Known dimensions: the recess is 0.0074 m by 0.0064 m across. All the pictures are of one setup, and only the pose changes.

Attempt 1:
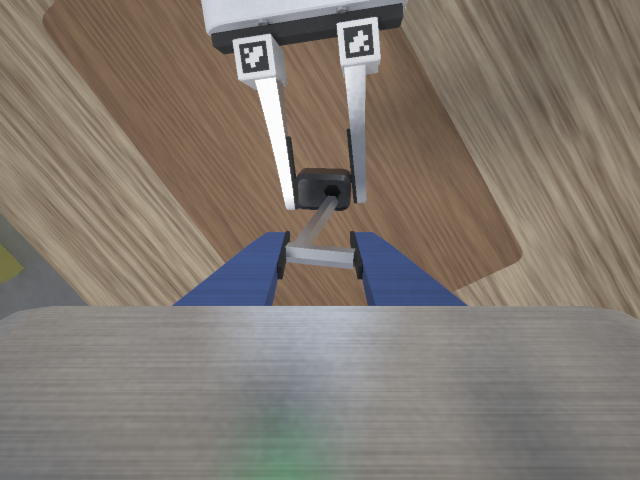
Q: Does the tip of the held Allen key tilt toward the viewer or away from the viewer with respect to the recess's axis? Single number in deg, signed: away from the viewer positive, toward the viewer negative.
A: -4
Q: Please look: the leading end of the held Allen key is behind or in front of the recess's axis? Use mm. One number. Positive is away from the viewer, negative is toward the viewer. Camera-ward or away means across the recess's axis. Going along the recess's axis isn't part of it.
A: 3.8
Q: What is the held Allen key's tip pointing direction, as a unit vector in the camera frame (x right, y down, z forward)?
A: [0.24, -0.40, 0.89]
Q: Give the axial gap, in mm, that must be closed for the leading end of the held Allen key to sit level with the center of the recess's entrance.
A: 0.6 mm

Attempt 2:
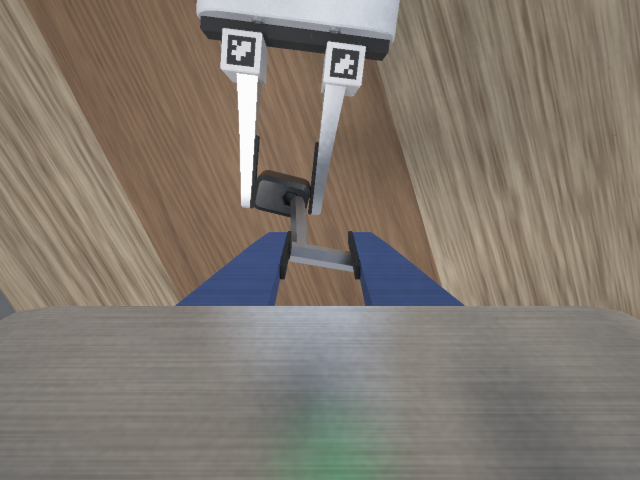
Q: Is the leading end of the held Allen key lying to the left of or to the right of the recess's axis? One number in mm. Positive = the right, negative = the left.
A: 3.6
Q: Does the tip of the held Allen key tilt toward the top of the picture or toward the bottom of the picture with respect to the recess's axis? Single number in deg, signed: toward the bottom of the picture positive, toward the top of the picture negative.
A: -4
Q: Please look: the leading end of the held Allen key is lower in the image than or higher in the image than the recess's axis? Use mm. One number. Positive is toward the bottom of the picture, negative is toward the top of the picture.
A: 0.6
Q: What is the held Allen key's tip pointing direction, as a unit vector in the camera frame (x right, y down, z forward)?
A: [-0.07, -0.39, 0.92]
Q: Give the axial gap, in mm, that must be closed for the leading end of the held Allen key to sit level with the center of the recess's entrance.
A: Unclear from nearly end-on: about 0 to 10 mm. A look from the side would help.

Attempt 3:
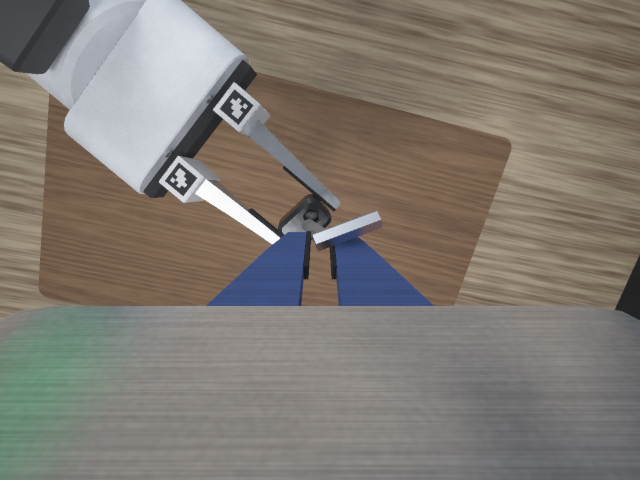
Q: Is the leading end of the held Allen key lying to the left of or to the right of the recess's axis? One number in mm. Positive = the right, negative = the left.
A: -1.6
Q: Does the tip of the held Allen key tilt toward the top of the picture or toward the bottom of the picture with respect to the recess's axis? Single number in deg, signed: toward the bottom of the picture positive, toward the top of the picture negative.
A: 7
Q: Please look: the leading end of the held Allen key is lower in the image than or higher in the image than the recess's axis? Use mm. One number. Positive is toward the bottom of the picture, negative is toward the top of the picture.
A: 1.3
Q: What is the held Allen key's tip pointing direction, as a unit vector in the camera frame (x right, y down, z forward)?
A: [-0.12, -0.12, 0.99]
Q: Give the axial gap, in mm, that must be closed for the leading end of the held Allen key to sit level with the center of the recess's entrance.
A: Unclear from nearly end-on: about 0 to 21 mm. A look from the side would help.

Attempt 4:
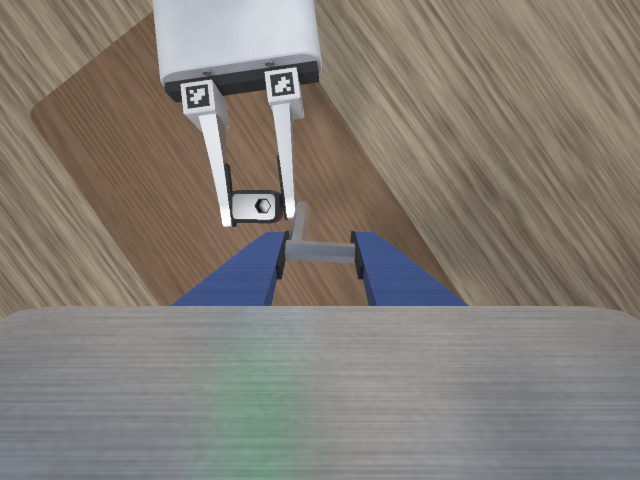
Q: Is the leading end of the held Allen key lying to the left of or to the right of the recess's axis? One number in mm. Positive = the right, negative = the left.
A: 22.6
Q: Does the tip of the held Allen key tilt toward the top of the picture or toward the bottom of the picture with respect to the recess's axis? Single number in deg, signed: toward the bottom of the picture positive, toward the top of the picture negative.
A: -15
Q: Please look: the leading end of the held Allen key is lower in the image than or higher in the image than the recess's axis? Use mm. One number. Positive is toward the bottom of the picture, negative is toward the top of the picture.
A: 0.6
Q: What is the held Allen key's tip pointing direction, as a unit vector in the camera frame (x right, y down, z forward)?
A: [0.00, -0.34, 0.94]
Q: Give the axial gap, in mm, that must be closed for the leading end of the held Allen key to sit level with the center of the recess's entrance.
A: Unclear from nearly end-on: about 6 to 28 mm. A look from the side would help.

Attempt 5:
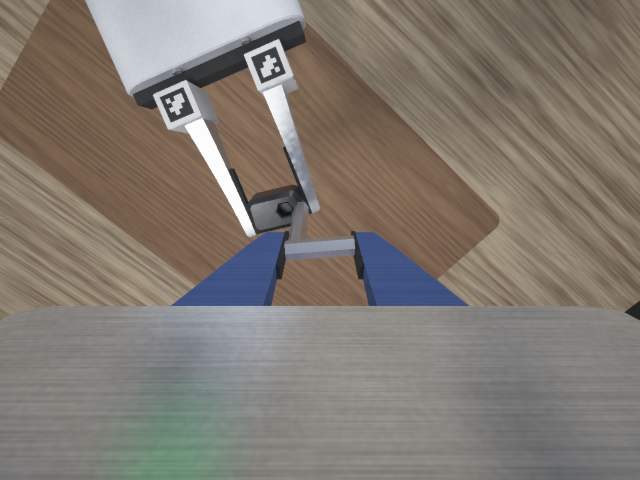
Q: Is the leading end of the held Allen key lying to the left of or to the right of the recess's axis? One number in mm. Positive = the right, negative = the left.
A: 7.5
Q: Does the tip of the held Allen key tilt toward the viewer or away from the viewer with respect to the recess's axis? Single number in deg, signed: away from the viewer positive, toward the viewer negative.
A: 1
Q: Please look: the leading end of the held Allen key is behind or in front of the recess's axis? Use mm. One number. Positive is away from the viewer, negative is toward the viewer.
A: -3.9
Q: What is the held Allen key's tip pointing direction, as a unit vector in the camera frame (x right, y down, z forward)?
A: [-0.01, -0.33, 0.94]
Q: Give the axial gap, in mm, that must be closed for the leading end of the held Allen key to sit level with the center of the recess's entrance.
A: 2.3 mm

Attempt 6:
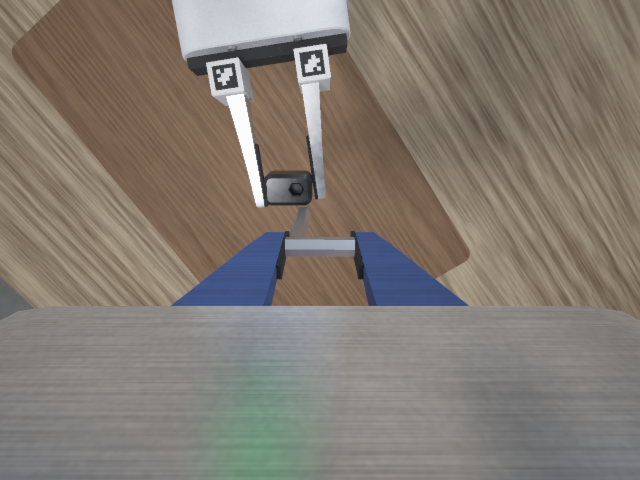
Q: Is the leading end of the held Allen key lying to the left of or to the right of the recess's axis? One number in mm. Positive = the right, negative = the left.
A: 5.1
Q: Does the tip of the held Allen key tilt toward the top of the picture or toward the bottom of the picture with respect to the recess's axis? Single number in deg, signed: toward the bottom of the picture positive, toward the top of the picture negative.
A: 2
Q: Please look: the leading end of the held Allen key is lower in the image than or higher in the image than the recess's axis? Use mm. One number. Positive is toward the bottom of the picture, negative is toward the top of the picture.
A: 5.6
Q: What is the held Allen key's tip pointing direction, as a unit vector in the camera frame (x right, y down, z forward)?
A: [0.01, -0.27, 0.96]
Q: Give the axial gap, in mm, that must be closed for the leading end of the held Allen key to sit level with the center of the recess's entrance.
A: Unclear from nearly end-on: about 17 to 39 mm. A look from the side would help.

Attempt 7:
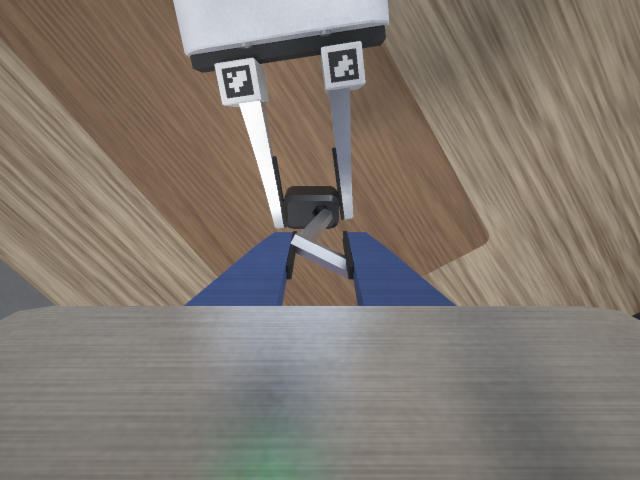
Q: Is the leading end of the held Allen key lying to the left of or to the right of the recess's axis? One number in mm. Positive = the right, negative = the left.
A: 2.4
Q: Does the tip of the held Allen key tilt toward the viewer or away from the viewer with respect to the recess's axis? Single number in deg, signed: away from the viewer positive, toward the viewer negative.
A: 12
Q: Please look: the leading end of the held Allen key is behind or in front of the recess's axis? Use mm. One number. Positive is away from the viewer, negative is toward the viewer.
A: 0.8
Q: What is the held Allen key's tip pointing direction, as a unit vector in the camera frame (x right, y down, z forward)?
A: [0.16, -0.24, 0.96]
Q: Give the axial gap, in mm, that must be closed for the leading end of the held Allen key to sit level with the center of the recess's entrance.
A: 0.8 mm

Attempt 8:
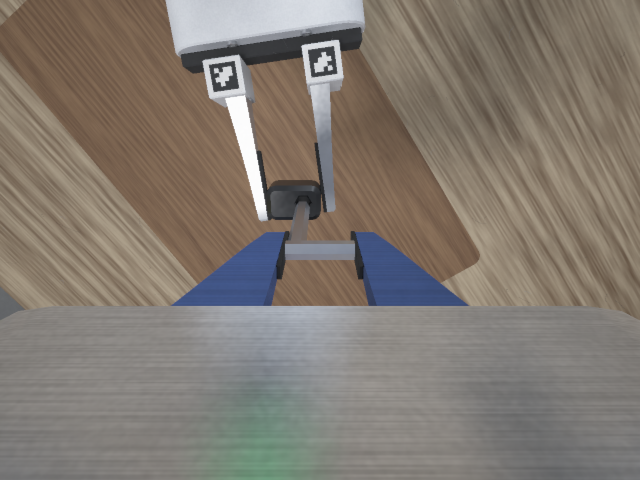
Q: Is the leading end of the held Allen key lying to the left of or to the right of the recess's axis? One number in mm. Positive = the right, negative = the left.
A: 0.0
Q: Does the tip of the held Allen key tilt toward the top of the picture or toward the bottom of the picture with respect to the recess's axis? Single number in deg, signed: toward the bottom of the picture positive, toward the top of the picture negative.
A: 0
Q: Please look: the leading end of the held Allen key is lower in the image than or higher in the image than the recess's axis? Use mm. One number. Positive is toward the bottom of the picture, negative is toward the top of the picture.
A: 0.0
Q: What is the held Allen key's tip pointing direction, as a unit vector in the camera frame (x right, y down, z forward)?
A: [0.00, -0.34, 0.94]
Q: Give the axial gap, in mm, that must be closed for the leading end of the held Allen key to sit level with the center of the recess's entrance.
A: Unclear from nearly end-on: about 0 to 16 mm. A look from the side would help.
